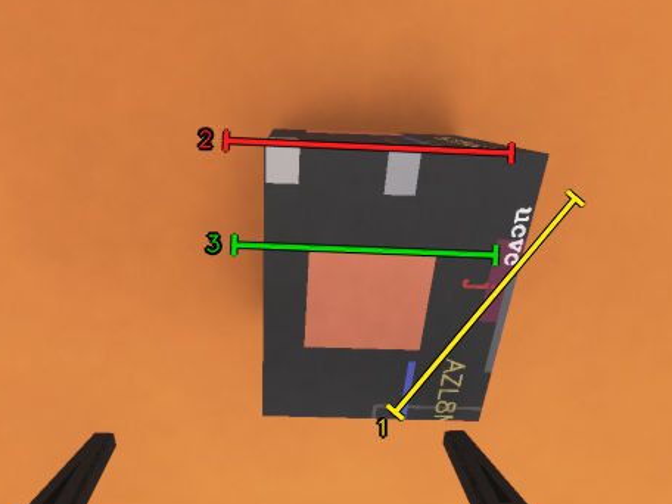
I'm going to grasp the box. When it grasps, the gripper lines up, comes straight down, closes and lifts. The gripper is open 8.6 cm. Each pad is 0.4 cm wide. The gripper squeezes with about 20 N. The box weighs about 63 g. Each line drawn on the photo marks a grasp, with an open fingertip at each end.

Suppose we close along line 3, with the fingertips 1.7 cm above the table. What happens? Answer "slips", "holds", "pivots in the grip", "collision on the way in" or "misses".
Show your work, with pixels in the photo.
Open fingertips: (234, 244) and (495, 255)
Way in: clear.
The fingers overlap it by 4.4 cm from their tips.
Width at the pads: 5.9 cm
Once gripped, the pads press on it head-on.
Weight: about 63 g
Center of mass: (367, 263), 0.1 cm horizontally from the middle of where it's gripped
The pads can hold that.
Answer: holds
